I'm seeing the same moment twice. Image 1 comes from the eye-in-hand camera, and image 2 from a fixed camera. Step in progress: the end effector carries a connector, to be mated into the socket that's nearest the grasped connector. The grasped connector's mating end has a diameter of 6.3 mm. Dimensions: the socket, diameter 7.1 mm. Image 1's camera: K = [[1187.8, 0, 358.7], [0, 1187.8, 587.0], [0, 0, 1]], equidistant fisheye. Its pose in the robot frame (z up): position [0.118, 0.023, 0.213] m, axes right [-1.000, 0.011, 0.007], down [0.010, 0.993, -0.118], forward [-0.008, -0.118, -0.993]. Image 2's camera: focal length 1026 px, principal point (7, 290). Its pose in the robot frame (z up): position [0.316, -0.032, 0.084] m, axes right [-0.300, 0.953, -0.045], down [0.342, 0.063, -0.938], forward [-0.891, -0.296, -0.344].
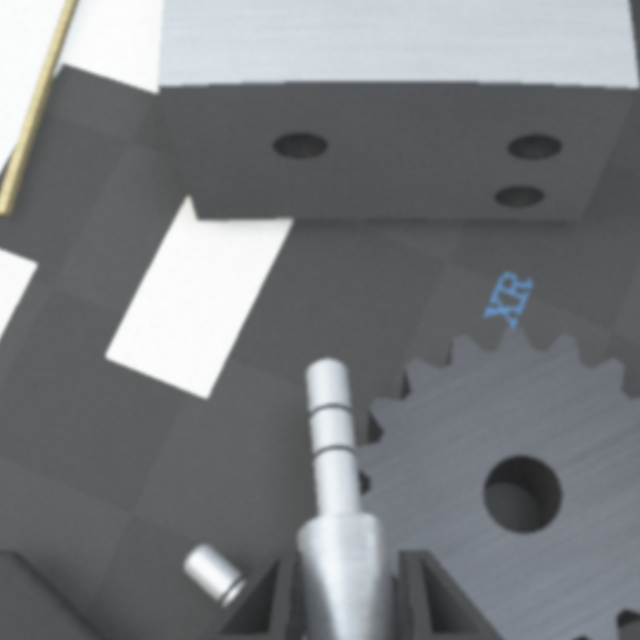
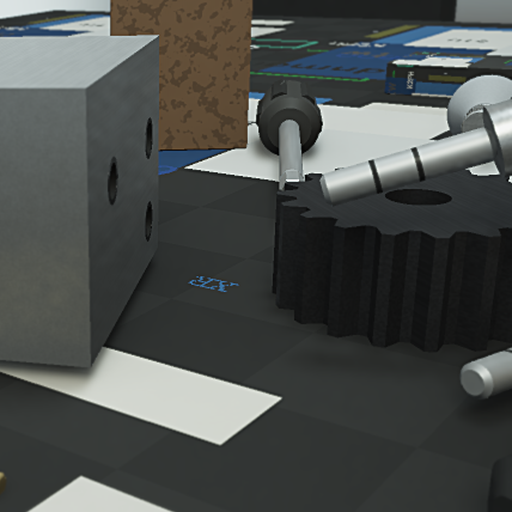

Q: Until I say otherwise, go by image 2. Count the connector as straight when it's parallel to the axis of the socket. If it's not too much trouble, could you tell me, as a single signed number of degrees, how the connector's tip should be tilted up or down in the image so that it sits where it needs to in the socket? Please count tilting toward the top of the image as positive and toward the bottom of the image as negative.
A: +18.7°
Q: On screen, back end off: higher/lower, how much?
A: Higher, 18.7°
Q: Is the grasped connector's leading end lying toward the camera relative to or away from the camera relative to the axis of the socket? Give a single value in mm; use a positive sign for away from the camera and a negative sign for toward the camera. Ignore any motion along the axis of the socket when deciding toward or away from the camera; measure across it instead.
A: 4.6
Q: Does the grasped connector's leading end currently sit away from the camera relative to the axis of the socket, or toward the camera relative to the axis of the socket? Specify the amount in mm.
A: away, 4.6 mm
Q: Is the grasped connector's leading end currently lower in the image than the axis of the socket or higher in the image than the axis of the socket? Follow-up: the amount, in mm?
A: lower, 0.7 mm
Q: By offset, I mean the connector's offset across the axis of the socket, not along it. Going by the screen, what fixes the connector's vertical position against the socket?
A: Bring it higher
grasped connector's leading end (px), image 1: (326, 367)
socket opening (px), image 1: (300, 145)
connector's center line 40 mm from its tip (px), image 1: (348, 596)
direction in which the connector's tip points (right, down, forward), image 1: [-0.09, -0.90, 0.42]
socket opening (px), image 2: (112, 180)
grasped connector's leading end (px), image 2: (323, 191)
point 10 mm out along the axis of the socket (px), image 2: (164, 182)
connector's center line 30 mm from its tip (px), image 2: (493, 142)
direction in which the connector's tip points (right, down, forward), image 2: [-0.91, 0.26, 0.32]
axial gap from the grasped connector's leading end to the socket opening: 39.0 mm
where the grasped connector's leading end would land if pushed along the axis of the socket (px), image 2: (117, 184)
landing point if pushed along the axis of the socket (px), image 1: (325, 150)
